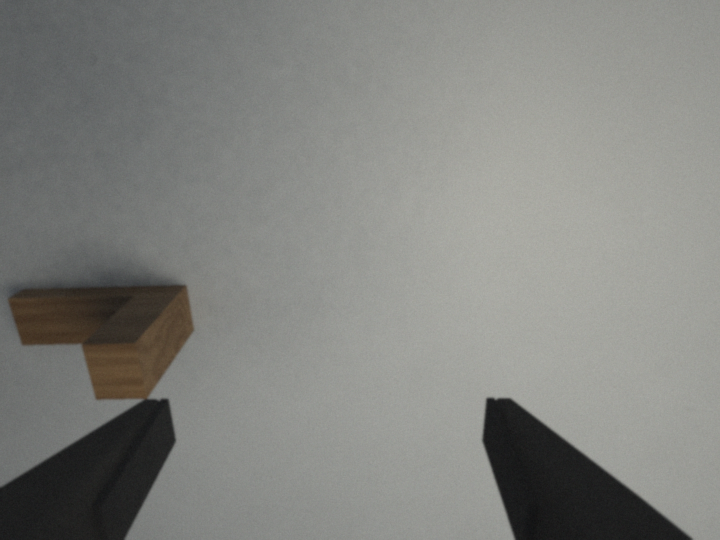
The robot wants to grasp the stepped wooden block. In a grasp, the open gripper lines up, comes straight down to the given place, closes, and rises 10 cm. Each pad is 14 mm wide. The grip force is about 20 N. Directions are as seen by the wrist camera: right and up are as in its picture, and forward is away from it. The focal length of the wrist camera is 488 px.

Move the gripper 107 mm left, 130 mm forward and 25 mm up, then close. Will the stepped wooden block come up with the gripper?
Yes

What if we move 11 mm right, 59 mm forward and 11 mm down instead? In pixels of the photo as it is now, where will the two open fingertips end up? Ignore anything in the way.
[262, 400] and [474, 400]

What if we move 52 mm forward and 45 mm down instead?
[227, 500] and [447, 499]

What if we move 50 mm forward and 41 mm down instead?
[226, 488] and [448, 488]

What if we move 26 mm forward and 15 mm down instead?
[205, 442] and [462, 441]
